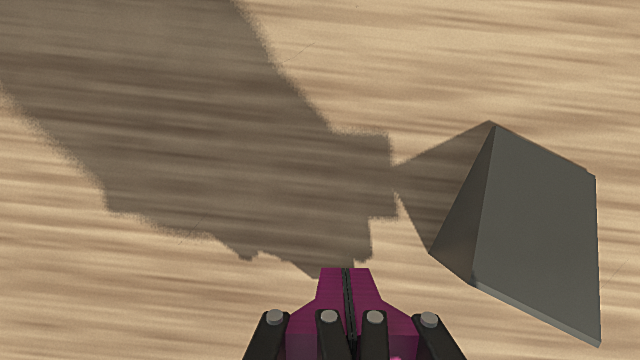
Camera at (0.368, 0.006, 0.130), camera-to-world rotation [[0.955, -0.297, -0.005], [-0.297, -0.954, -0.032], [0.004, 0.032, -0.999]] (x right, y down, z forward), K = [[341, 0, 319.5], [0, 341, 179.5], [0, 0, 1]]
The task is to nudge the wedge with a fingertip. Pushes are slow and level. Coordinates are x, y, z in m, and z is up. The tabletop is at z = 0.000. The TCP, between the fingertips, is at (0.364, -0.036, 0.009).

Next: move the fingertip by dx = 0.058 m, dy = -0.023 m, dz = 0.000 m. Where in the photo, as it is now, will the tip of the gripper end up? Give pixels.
(516, 298)

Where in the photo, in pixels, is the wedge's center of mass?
(517, 238)

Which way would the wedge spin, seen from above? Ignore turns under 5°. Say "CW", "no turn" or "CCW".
CCW

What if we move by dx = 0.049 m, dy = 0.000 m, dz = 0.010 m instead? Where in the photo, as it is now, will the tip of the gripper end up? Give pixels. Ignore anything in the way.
(489, 250)

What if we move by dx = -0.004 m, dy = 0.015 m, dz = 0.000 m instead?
(321, 248)

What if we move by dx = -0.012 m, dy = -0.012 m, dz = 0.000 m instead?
(323, 326)
